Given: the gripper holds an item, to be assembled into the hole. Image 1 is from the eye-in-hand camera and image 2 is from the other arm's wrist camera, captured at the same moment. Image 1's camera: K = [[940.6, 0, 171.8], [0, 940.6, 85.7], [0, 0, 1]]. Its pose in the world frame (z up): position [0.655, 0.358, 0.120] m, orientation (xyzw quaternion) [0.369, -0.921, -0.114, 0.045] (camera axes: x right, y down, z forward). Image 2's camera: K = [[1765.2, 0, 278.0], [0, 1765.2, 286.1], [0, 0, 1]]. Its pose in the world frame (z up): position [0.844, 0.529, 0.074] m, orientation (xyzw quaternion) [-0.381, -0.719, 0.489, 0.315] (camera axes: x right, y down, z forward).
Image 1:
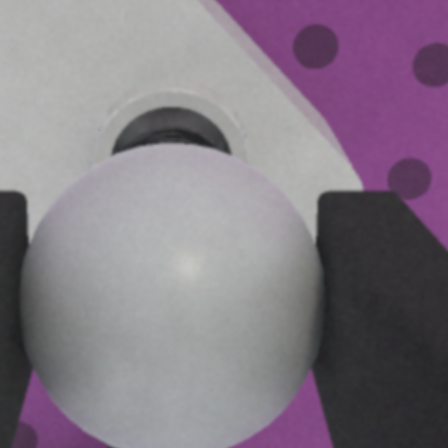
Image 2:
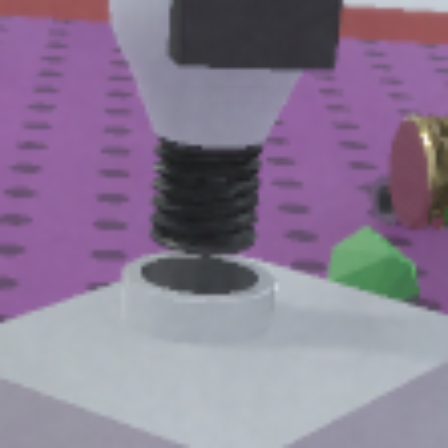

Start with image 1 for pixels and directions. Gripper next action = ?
It's lined up and straight, so push it straight in.
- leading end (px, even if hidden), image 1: [172, 178]
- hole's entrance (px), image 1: [171, 165]
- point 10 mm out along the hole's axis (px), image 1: [171, 189]
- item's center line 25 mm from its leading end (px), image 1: [172, 250]
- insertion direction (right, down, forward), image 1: [0.00, -0.24, 0.97]
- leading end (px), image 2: [202, 239]
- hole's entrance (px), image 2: [199, 274]
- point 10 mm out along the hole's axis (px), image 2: [204, 213]
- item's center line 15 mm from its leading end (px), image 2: [209, 145]
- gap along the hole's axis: 5.6 mm
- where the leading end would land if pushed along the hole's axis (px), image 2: [199, 274]
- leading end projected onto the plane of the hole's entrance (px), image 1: [172, 166]
